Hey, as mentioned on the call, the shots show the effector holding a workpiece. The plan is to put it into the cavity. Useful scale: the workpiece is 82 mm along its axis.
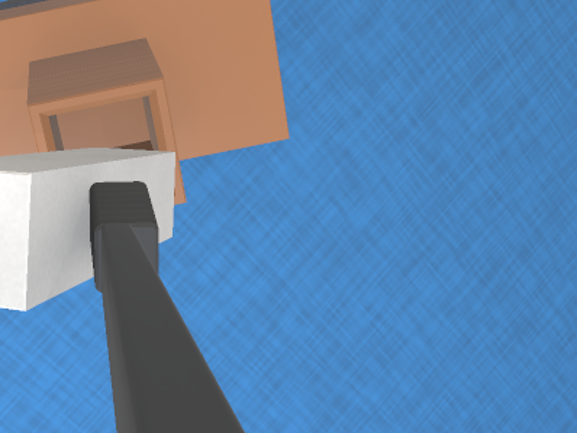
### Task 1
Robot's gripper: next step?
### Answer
Tilt the workpiece's tail end 18 deg to the right and 24 deg away from the viewer, pivoting on its tip. Turn it 11 deg anticlockwise, as seen from its tail end. Shift the workpiece 4.0 mm to the left and 5.4 mm toward the viewer. Then slide it straight in.
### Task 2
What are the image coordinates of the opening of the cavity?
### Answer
[108, 155]
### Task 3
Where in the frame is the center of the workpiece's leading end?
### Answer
[133, 191]
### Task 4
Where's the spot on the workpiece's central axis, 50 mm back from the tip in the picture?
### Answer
[51, 213]
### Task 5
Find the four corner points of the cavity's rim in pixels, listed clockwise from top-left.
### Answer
[48, 118], [149, 97], [166, 190], [69, 210]
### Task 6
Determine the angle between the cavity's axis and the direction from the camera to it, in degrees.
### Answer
22 deg
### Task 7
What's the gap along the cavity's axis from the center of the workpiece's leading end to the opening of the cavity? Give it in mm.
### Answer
11.1 mm
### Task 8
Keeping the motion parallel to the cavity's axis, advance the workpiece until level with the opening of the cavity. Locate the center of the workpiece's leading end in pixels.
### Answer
[129, 172]
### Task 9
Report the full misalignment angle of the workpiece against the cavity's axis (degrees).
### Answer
29 deg
